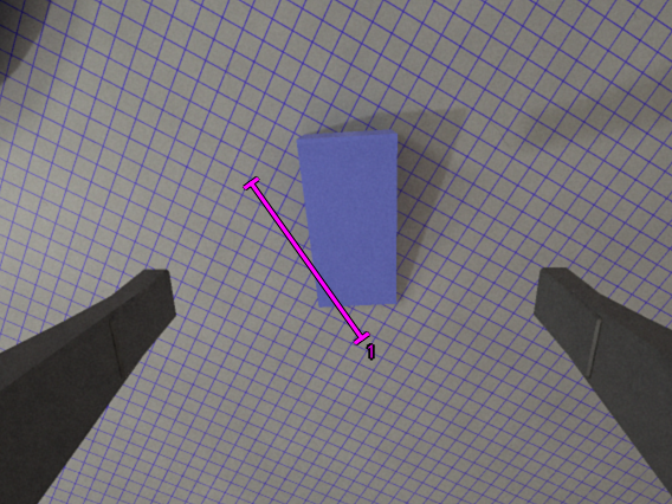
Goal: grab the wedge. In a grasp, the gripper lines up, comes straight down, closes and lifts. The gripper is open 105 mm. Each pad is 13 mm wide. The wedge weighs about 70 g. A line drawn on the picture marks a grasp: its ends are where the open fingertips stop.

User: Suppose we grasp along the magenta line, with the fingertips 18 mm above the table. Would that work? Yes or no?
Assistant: No
